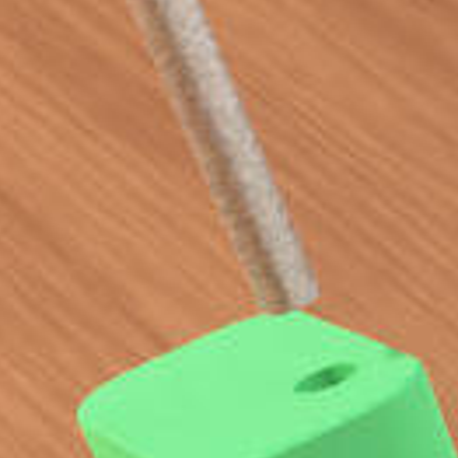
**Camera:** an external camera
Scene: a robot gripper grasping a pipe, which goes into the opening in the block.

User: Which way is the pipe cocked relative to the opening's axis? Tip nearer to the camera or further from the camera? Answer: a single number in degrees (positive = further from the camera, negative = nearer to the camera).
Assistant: 2.9
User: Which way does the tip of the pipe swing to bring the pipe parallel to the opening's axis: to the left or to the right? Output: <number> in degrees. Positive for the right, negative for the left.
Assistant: -1.8
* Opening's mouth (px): (325, 378)
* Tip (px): (292, 301)
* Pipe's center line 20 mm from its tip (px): (228, 152)
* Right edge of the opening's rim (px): (358, 366)
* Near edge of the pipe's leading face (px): (295, 310)
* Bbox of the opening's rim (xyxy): [293, 363, 358, 393]
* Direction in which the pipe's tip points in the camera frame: [0.32, 0.82, 0.48]
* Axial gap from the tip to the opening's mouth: 10 mm
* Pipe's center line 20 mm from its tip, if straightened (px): (232, 148)
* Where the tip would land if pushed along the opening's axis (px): (322, 378)
